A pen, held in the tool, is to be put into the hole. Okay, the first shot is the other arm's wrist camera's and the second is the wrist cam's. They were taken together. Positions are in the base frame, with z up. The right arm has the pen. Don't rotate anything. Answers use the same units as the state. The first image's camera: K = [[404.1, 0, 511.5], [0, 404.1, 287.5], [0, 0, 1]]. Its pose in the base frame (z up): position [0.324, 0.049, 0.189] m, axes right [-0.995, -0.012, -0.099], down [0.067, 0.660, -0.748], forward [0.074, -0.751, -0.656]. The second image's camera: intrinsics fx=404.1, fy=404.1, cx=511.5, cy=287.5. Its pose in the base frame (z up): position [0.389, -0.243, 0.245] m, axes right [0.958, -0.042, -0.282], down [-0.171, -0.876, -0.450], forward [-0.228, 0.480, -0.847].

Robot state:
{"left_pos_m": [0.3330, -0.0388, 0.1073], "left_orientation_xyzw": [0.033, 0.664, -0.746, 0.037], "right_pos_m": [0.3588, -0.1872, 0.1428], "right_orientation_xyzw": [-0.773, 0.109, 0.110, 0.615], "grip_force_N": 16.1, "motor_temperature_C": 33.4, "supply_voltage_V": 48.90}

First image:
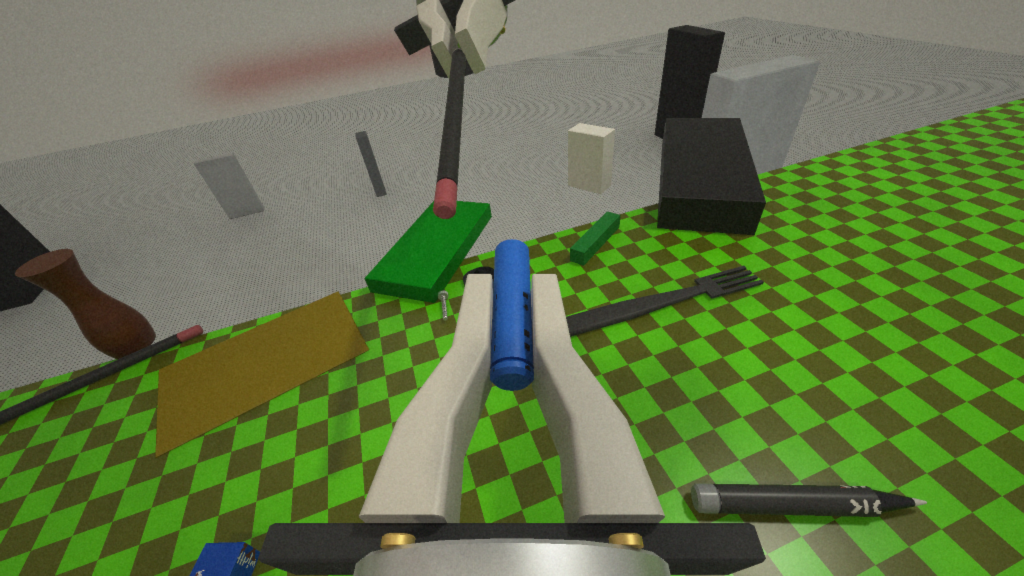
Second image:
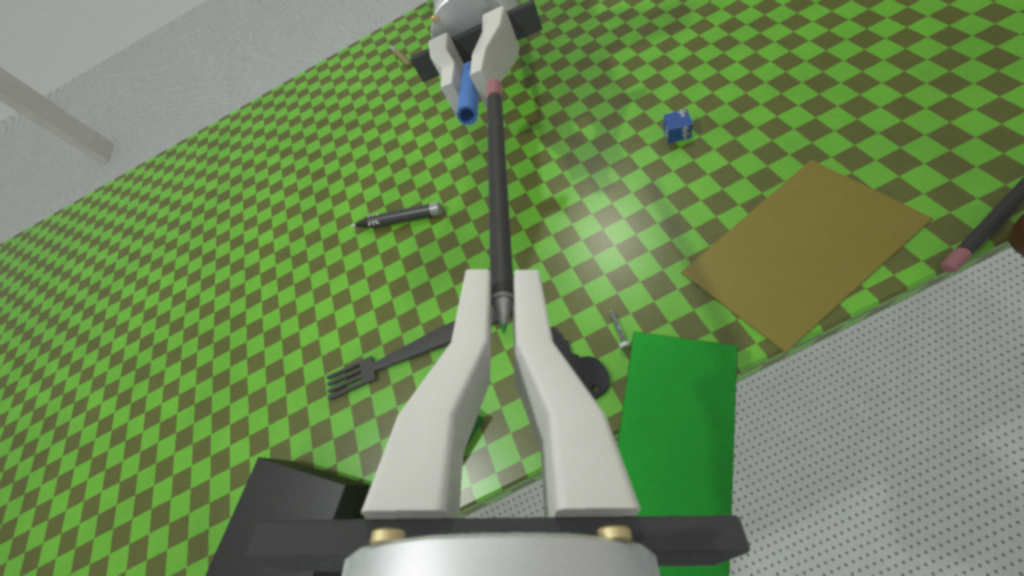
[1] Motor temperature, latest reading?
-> 33.4 C
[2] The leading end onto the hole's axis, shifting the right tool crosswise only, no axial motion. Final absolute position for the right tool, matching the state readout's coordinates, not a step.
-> [0.3388, -0.1888, 0.1287]
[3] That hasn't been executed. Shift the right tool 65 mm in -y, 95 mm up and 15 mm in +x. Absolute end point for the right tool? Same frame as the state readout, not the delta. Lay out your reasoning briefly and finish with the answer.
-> Now at [0.3588, -0.1872, 0.1428]
Move by [0.0150, -0.0650, 0.0950]
x: 0.3588 + 0.0150 = 0.3738
y: -0.1872 - 0.0650 = -0.2522
z: 0.1428 + 0.0950 = 0.2378
=> [0.3738, -0.2522, 0.2378]
